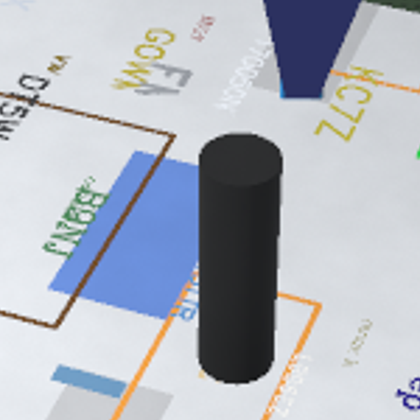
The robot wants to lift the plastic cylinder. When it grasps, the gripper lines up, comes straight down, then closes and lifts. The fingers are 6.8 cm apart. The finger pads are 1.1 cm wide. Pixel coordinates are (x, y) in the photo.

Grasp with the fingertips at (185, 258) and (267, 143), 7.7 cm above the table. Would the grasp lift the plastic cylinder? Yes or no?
Yes
